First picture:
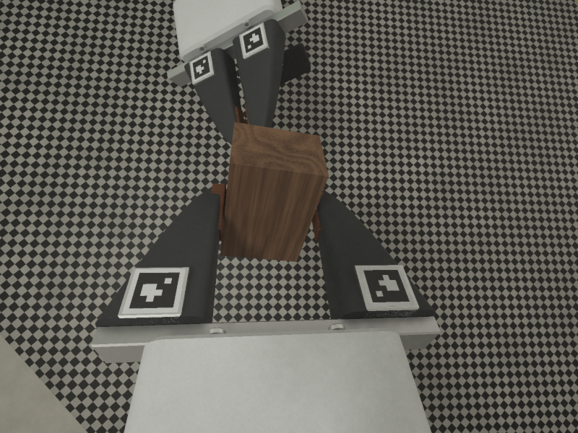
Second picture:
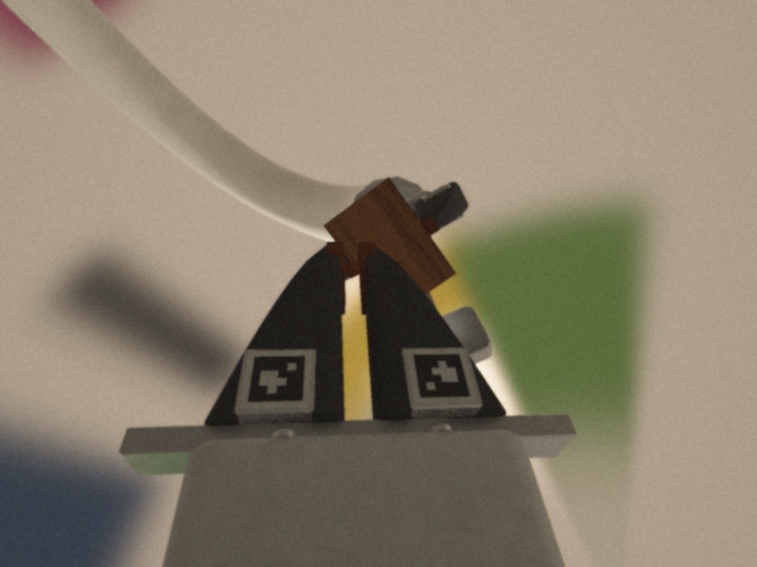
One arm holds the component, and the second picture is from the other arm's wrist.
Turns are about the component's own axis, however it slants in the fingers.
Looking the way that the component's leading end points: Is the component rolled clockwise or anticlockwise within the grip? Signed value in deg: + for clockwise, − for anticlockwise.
7
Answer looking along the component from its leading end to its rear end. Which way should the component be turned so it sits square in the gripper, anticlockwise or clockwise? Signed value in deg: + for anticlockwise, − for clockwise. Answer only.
-7
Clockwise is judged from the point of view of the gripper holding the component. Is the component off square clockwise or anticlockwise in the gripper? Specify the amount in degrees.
clockwise, 7 degrees
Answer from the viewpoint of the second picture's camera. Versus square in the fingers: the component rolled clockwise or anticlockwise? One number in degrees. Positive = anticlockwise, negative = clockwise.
7
